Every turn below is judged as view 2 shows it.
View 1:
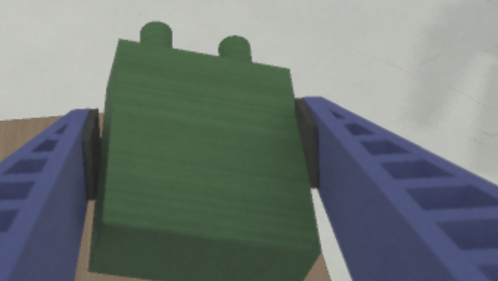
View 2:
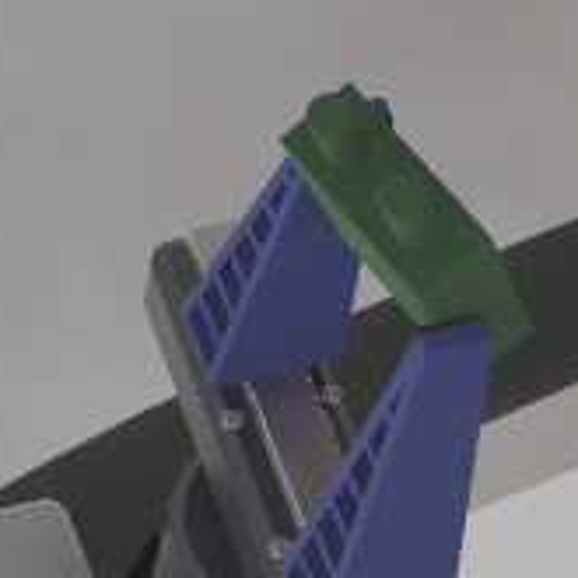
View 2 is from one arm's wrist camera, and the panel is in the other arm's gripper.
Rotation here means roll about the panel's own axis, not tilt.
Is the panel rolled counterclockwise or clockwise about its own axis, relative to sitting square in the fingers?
counterclockwise
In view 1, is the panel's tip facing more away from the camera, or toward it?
away
